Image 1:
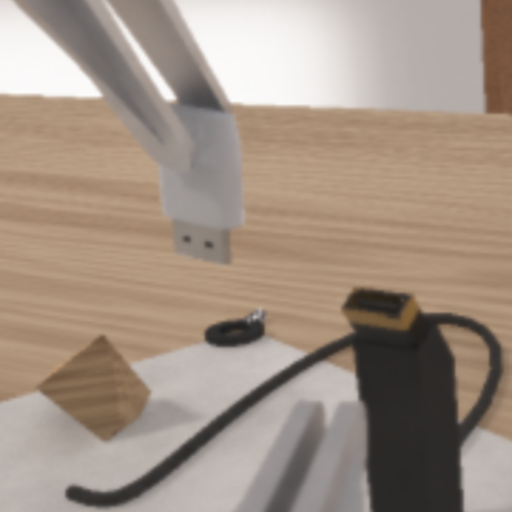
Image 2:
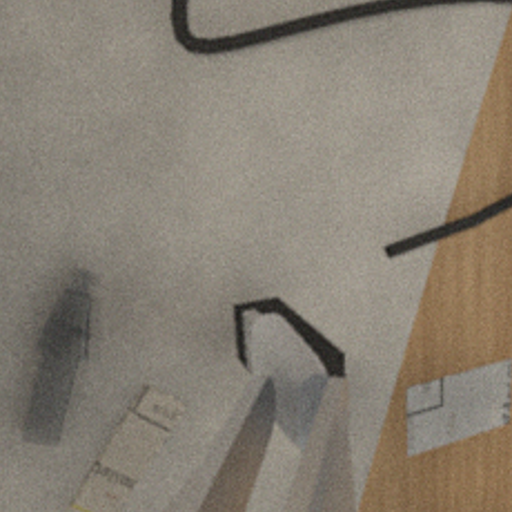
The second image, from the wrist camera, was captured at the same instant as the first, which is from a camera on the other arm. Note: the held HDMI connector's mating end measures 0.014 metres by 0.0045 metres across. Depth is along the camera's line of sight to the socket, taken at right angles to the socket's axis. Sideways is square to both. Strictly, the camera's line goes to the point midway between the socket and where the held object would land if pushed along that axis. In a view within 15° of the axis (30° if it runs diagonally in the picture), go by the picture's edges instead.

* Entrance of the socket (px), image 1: (376, 301)
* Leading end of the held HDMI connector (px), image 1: (205, 257)
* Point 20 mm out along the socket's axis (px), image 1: (341, 242)
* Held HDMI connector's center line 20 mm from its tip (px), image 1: (200, 170)
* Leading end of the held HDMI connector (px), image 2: (254, 337)
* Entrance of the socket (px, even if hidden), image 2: (315, 428)
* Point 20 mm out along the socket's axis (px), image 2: (302, 469)
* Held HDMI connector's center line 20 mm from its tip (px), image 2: (289, 382)
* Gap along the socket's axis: 20 mm
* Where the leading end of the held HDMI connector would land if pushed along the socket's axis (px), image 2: (273, 305)
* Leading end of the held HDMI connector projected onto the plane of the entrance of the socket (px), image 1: (247, 313)
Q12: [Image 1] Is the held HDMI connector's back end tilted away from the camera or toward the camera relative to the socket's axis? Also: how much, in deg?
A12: 15° away
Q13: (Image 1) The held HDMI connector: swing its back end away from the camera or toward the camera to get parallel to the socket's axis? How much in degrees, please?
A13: 15° toward
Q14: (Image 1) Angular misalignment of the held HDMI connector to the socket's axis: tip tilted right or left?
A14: Left
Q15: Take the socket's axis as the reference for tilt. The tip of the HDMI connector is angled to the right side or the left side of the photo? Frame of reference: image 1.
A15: It is angled to the left side.
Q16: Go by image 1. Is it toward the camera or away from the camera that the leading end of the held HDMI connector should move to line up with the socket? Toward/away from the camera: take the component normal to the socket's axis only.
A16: Toward
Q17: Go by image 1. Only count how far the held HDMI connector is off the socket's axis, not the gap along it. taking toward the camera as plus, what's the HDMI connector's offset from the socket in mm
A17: -21 mm
